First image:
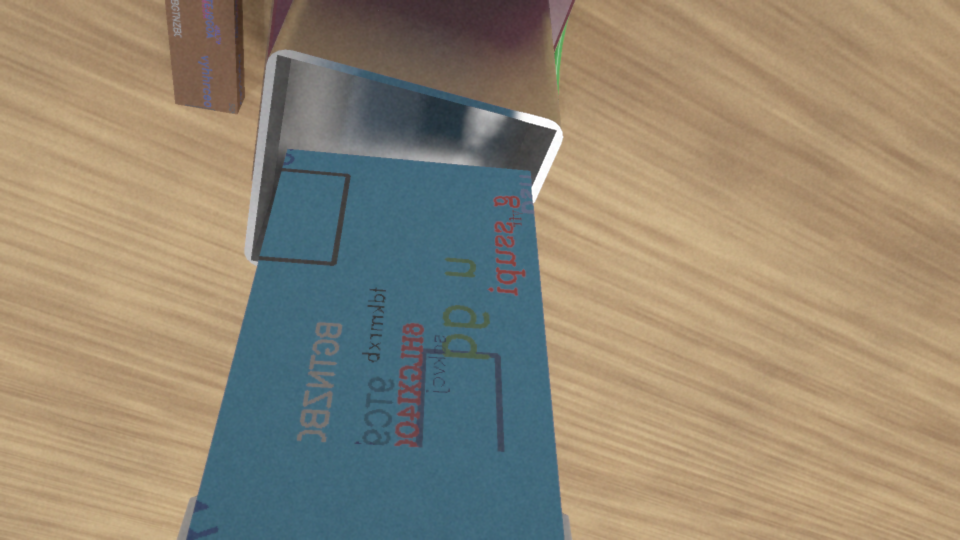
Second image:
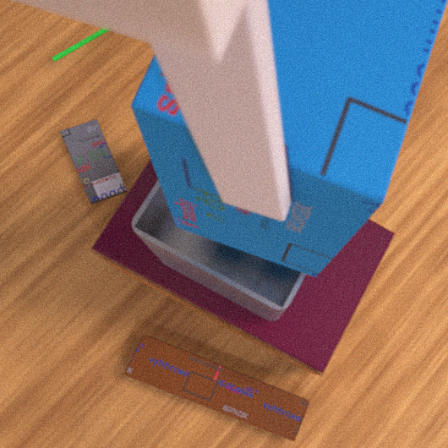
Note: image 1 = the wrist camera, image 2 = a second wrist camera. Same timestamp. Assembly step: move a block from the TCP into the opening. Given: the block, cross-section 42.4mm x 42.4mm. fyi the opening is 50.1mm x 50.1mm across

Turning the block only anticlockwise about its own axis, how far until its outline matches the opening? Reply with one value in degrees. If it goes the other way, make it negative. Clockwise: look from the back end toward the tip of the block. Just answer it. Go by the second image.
-9.5
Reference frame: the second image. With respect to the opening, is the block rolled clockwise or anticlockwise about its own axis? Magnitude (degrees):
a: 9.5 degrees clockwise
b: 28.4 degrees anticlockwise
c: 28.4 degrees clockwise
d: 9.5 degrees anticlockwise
d
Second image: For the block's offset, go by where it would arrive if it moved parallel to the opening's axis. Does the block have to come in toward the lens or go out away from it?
in
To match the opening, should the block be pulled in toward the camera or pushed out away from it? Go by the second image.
Pulled in
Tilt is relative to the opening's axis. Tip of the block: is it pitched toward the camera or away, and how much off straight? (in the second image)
Toward, 1.6°
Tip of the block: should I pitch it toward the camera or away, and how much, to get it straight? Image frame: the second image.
Away, 1.6°
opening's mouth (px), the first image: (391, 200)
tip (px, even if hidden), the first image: (404, 244)
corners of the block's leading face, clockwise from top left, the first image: (290, 149), (527, 171), (495, 320), (300, 306)
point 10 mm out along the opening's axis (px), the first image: (386, 234)
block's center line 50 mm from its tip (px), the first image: (386, 477)
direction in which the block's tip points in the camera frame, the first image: [-0.01, -0.72, 0.69]
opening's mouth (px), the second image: (250, 198)
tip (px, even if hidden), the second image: (271, 188)
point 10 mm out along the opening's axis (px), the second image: (250, 188)
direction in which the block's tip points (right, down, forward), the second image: [-0.20, 0.18, 0.96]
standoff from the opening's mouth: 6.4 mm
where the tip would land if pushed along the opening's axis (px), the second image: (270, 194)
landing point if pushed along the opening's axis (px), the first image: (407, 222)
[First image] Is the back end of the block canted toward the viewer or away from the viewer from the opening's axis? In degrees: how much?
away, 1.2 degrees
